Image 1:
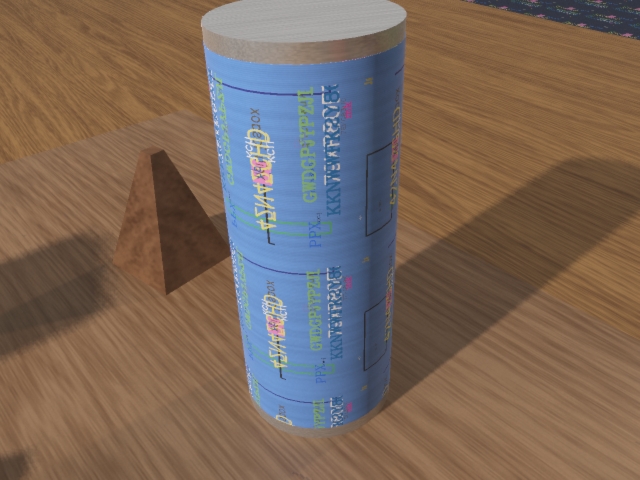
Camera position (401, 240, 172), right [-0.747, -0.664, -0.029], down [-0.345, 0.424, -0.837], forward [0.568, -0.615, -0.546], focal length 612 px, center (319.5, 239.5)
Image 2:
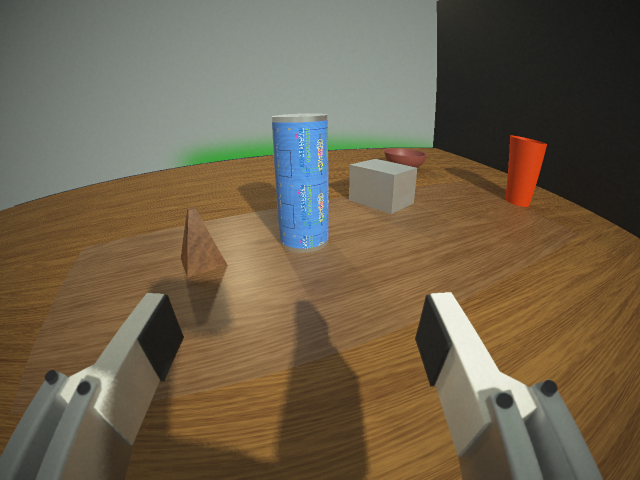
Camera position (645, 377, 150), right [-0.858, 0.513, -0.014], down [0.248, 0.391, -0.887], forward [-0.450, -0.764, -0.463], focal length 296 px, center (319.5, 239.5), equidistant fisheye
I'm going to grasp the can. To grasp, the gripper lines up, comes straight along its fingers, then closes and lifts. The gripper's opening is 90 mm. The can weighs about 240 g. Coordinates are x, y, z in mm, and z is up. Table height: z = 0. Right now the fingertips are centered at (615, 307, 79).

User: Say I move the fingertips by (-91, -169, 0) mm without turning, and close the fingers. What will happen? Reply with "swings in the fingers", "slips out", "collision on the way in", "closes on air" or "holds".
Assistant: slips out
